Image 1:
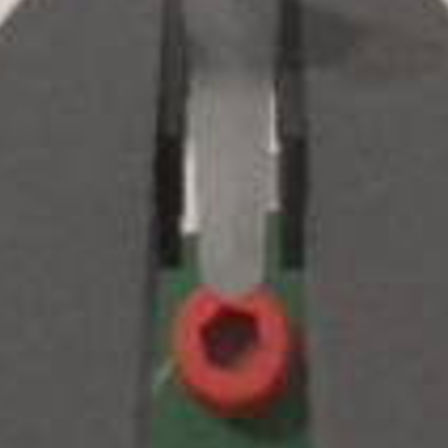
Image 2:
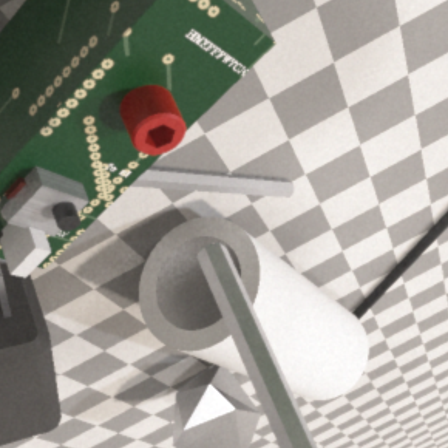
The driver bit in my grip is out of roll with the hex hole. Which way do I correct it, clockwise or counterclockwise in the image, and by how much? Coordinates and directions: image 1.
Counterclockwise, by 14°.

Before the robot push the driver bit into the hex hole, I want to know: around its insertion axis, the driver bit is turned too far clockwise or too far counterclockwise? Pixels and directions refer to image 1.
Too far clockwise
